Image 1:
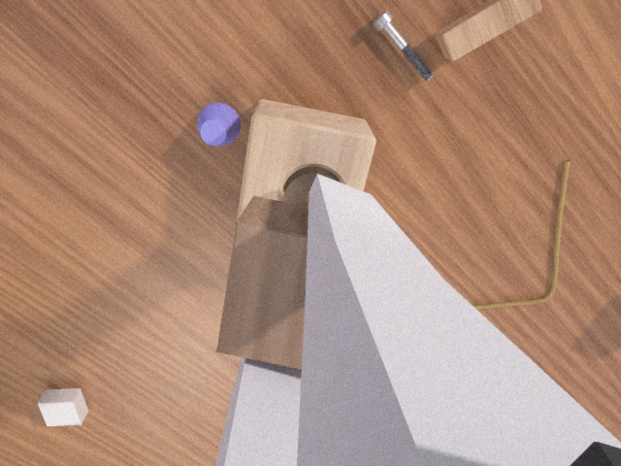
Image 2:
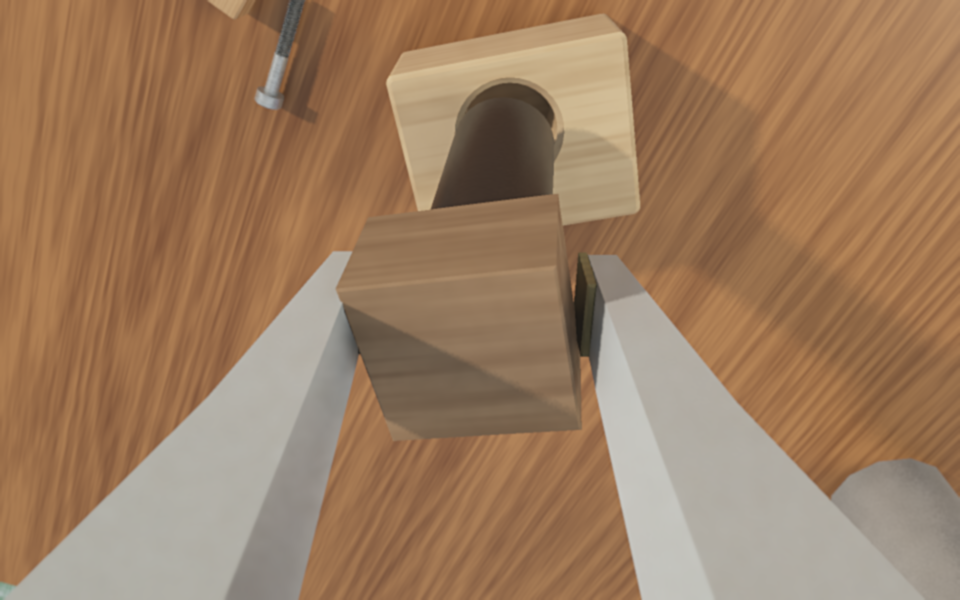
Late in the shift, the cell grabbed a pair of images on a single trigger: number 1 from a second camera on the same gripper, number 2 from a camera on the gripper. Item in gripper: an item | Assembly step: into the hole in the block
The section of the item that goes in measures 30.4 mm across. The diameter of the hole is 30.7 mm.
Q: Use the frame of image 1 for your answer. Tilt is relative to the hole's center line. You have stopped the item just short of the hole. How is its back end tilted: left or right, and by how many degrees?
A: Left, 4°
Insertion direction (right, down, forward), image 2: [0.02, -0.50, 0.86]
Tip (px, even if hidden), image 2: (504, 144)
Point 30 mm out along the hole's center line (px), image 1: (314, 223)
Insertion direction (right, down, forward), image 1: [-0.02, -0.44, 0.90]
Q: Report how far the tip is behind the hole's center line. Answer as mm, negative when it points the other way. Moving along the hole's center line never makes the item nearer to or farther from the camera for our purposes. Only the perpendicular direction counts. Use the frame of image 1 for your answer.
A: -1.4
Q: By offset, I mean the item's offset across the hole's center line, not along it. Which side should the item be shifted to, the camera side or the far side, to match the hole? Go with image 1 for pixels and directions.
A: The far side, 1.4 mm.
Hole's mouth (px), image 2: (509, 133)
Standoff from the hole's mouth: 11.6 mm
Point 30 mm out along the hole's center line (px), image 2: (511, 165)
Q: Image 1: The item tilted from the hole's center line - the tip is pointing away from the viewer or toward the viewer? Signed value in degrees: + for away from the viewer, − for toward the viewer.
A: 7
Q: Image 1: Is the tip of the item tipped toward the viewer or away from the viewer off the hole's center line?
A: Away
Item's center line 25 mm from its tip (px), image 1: (312, 220)
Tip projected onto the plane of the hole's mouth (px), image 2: (504, 132)
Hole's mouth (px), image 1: (312, 197)
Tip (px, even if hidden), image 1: (315, 203)
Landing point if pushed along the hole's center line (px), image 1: (314, 194)
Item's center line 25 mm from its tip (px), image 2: (497, 181)
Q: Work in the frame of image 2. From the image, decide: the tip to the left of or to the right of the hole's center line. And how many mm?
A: 1.7 mm left
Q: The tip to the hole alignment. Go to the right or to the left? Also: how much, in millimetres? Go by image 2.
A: 1.7 mm right
